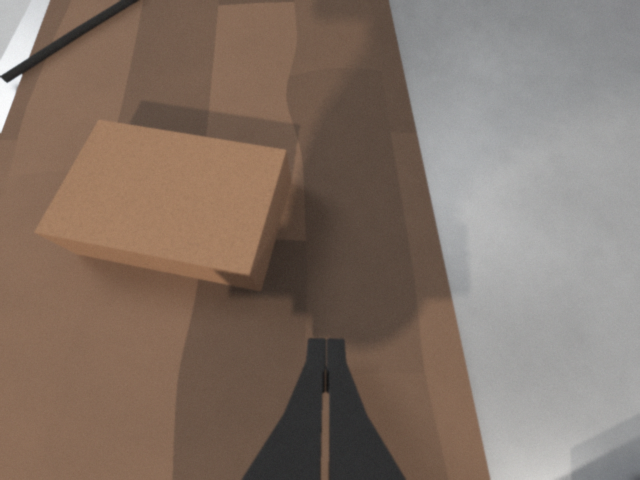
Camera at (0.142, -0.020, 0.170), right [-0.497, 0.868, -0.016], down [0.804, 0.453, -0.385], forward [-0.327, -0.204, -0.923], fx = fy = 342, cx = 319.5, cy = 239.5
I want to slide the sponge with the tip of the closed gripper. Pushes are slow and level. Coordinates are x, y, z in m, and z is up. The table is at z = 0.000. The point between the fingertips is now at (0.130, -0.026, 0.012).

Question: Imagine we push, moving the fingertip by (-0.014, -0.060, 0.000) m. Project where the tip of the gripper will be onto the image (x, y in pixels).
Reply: (232, 260)

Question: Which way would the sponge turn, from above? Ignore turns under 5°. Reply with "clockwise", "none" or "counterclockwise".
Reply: none

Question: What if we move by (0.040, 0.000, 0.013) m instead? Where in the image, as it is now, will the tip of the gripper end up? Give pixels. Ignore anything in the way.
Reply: (272, 446)

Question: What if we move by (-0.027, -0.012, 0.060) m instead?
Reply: (336, 233)

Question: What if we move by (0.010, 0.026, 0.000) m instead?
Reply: (369, 402)

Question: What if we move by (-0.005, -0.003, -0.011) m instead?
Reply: (326, 338)
